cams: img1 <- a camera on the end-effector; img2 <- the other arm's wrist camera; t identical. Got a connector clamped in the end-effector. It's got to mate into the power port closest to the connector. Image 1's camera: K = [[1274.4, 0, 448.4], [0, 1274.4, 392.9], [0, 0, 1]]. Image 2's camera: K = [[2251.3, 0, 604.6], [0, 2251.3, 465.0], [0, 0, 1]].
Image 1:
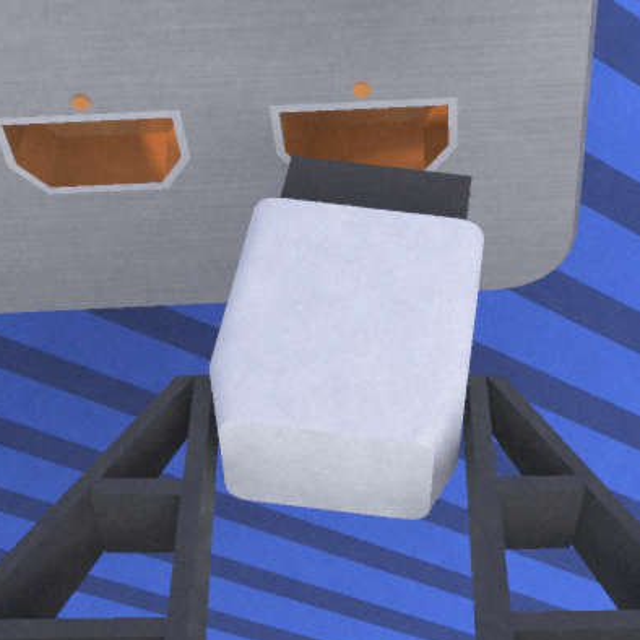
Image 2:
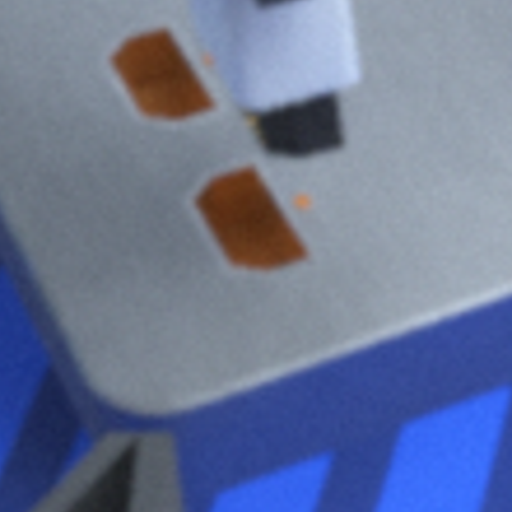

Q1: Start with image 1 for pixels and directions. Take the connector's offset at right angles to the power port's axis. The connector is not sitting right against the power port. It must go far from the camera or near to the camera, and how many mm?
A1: Far from the camera, by 6.2 mm.

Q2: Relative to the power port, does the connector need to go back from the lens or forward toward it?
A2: Back from the lens, 6.2 mm.

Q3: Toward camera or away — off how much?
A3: 6.2 mm toward the camera.

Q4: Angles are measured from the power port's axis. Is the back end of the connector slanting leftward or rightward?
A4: It slants leftward.

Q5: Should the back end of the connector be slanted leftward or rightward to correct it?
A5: It should be slanted rightward.

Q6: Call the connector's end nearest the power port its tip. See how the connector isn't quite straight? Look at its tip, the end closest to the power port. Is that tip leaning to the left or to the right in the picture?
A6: Right

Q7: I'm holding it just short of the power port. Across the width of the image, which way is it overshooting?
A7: To the right.

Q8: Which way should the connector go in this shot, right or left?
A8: It should go left.

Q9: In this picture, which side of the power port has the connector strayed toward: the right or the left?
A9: It has strayed toward the right.

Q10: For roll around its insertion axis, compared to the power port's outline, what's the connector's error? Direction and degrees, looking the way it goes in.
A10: Clockwise 4°

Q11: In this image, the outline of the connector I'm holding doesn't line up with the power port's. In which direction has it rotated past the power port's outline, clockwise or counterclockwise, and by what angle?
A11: Clockwise, 4°.

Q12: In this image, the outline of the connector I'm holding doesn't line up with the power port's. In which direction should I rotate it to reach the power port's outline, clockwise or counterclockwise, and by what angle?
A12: Counterclockwise, 4°.
